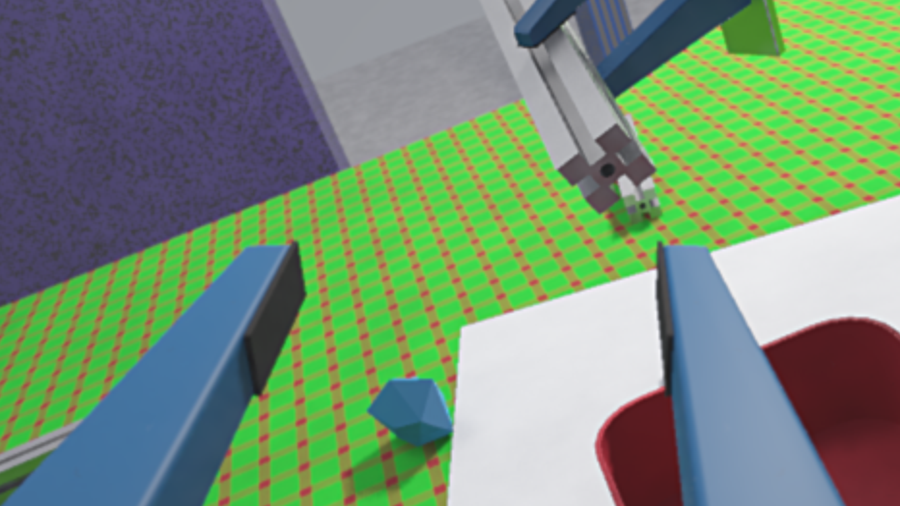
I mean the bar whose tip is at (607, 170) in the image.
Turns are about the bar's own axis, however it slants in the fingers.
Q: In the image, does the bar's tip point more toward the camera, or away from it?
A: Toward
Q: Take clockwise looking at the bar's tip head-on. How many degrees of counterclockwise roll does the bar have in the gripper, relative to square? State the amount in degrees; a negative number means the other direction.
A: 18
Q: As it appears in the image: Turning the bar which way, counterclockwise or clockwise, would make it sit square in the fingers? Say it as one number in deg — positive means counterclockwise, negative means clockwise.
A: -18
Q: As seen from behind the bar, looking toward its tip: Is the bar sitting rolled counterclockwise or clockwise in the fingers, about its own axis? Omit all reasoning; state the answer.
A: Clockwise
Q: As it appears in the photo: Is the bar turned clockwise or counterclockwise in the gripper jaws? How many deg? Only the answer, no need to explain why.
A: Counterclockwise, 18°
